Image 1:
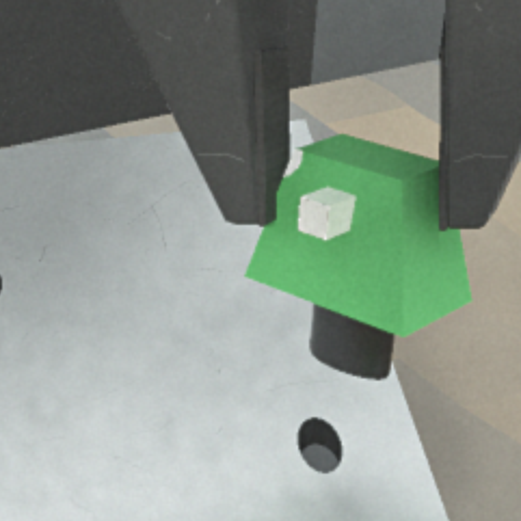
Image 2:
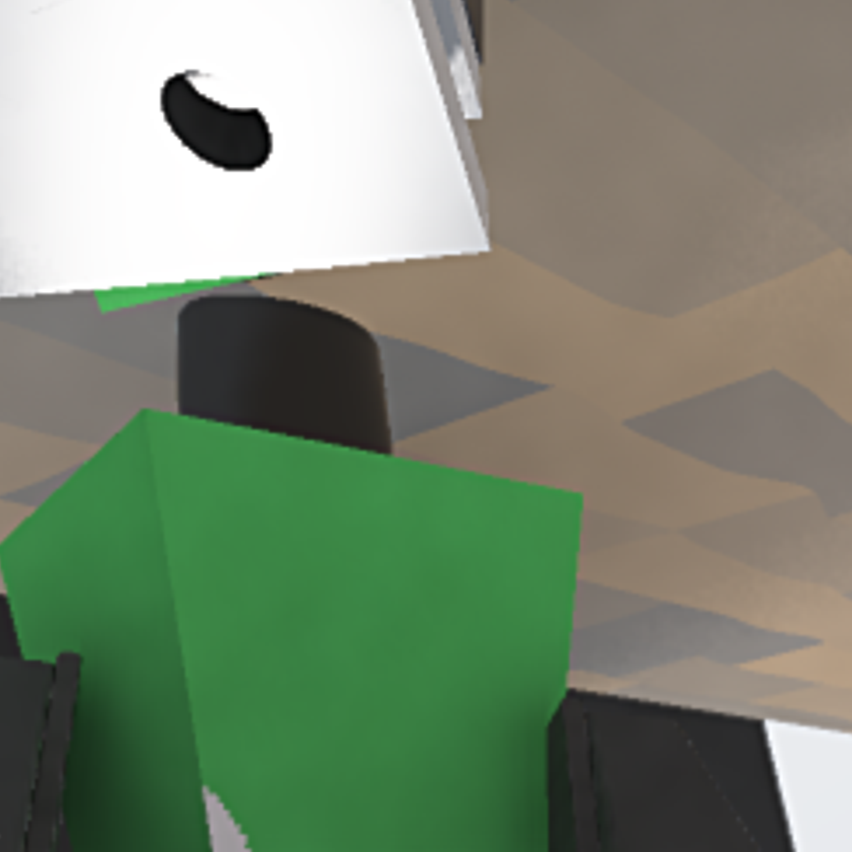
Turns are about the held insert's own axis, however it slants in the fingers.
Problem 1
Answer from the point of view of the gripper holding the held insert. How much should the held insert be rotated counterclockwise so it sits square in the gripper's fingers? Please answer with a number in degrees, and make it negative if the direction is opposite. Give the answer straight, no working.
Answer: 23.6
